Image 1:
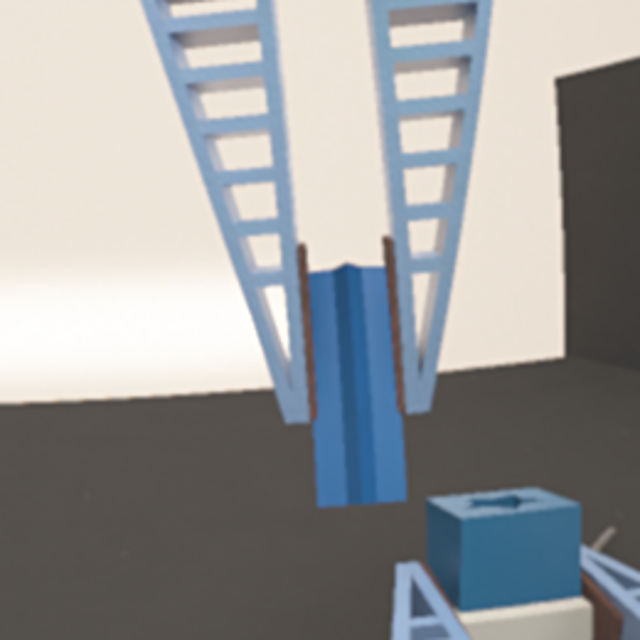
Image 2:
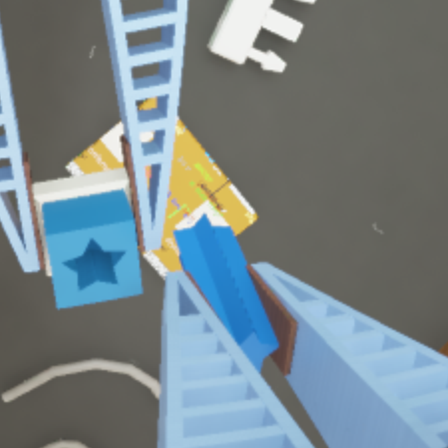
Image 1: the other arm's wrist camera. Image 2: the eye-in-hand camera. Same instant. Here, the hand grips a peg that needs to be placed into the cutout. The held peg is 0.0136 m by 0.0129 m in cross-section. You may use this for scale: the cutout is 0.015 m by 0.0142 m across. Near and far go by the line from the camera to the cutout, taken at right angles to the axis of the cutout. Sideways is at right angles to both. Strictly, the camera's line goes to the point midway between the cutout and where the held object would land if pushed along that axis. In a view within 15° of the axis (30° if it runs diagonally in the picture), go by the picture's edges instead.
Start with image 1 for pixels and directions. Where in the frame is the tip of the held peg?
(362,503)

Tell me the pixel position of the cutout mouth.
(500,502)

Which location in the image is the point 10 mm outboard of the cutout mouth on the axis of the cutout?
(500,442)

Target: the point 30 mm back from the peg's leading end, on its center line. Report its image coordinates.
(350,315)

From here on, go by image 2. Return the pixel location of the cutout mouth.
(95,265)

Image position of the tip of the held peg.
(200,236)

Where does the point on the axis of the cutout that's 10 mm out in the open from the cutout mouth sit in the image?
(100,290)

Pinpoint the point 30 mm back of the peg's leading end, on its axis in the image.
(236,330)

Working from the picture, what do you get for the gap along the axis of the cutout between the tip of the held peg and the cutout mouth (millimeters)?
2.4 mm

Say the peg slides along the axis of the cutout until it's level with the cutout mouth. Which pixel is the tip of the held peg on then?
(197,231)

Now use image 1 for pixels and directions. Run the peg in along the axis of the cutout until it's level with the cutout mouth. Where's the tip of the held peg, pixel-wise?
(362,518)

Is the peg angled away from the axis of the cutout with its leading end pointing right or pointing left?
Right

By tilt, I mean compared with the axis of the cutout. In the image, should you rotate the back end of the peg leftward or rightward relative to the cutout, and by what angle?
Rightward, 3°

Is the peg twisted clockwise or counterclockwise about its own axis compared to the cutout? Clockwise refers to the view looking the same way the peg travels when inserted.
Clockwise

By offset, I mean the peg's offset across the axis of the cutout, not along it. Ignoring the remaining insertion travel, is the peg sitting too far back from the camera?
No.

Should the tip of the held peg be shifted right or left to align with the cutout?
Right

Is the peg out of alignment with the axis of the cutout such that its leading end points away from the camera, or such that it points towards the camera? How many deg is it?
Towards, 8°

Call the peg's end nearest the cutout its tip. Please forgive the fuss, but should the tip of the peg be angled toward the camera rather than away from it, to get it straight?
No
